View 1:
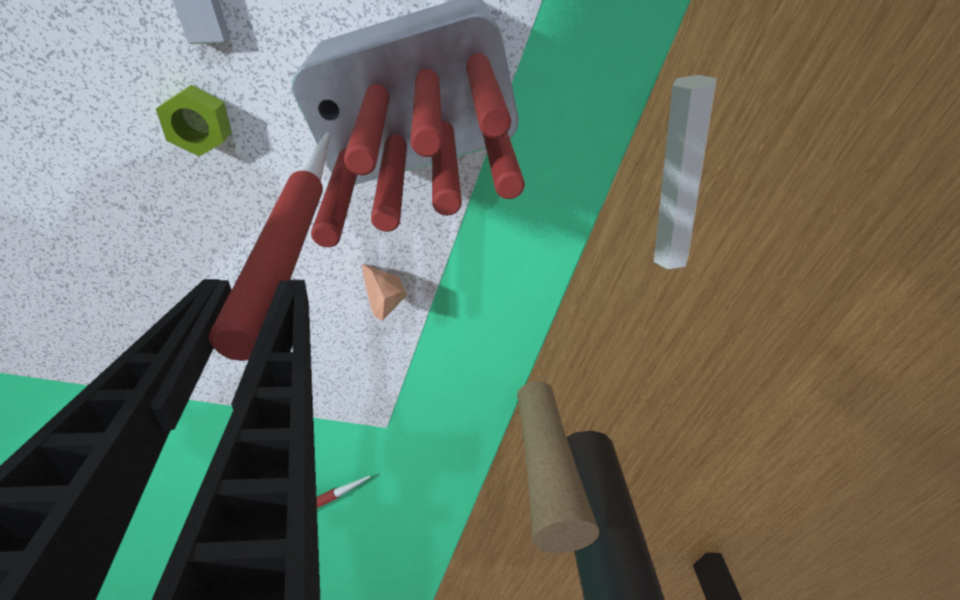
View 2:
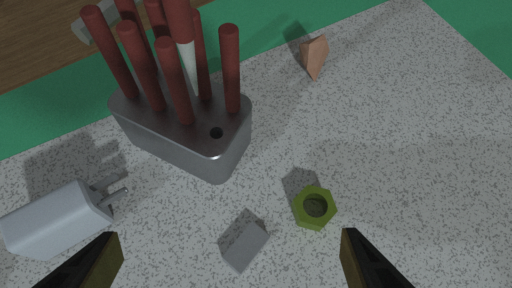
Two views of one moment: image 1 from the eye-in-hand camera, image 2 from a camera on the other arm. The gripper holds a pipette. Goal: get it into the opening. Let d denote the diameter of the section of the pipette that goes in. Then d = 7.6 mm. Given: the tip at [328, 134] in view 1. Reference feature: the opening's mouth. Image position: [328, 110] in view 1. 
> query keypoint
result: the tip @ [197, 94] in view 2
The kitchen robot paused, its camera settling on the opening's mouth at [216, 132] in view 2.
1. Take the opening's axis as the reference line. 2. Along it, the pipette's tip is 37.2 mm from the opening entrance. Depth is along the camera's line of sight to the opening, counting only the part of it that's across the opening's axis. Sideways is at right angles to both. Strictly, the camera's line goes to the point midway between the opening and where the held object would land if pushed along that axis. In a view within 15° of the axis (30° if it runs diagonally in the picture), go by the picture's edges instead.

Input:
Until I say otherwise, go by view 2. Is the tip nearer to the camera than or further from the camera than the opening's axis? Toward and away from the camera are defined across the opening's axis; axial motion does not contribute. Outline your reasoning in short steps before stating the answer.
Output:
View 2: tip at [197, 94], opening at [216, 132]
View 1: tip at [328, 134], opening at [328, 110]
Let g be the gap along the axis, d the offset away from view 2's camera, and s the offset to the right in view 2
s ≈ -6.5 mm
In view 2 it looks 20.6 mm out along the axis: 0.49 g + 0.87 d + 0.03 s = 20.6
In view 1 it looks 3.1 mm across the axis (right is positive): 1.0 d - 0.02 s = 3.1
Solving: g = 37.2 mm, d = 3.0 mm
So: further
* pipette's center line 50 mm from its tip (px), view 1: [298, 203]
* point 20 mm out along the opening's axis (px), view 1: [320, 127]
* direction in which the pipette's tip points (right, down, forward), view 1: [-0.08, -0.62, 0.78]
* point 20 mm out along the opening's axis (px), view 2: [213, 115]
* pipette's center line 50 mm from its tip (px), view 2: [179, 15]
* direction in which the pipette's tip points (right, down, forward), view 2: [-0.03, 0.46, 0.89]
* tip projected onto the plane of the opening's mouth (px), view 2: [205, 130]
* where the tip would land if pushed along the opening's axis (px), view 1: [342, 100]
